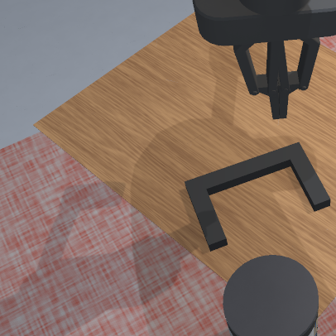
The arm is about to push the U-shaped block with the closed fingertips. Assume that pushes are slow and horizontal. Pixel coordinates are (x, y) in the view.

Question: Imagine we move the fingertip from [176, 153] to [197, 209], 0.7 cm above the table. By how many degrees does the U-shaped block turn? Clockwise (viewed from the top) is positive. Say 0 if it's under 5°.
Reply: -22
